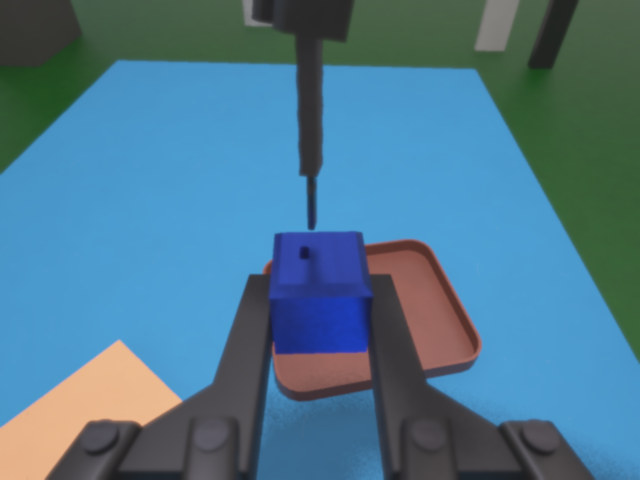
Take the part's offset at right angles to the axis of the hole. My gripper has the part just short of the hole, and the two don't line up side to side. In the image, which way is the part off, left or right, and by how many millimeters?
Right, 1.6 mm
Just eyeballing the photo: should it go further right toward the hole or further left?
It should go further left.
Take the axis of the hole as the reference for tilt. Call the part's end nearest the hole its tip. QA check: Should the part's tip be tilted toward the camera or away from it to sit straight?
The tip should be tilted 7° away from the camera.
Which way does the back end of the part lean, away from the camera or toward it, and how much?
Away from the camera, 7 degrees.
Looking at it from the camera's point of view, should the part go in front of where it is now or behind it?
front
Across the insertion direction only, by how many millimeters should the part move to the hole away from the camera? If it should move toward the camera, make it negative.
-3.5 mm
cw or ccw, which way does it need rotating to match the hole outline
ccw
